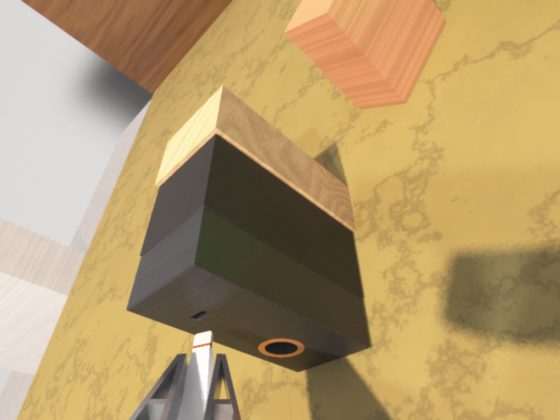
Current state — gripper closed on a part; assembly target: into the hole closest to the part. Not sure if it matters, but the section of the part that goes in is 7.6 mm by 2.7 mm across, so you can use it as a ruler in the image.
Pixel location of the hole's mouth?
(199, 316)
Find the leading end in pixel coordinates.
(205, 333)
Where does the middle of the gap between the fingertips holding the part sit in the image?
(202, 364)
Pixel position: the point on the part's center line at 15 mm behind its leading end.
(198, 377)
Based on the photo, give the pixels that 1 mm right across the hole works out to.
2.8
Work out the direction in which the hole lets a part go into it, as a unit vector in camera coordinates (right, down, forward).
[0.00, -0.75, 0.66]
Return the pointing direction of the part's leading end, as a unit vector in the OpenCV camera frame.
[0.02, -0.77, 0.64]
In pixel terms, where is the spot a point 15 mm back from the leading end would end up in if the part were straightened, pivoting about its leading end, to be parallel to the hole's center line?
(199, 377)
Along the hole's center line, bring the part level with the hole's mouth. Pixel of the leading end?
(207, 319)
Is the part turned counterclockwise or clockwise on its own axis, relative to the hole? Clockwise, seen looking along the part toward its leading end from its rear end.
Clockwise
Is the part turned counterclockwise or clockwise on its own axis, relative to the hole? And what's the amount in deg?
Clockwise, 15°
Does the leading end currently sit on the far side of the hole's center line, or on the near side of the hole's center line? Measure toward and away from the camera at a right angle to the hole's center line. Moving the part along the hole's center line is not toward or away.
Far side
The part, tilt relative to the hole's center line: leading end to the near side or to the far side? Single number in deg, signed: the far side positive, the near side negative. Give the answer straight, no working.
-2
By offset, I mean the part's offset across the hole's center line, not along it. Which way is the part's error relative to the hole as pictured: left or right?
Right
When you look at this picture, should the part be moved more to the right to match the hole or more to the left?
left
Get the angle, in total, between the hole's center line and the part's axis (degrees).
2°
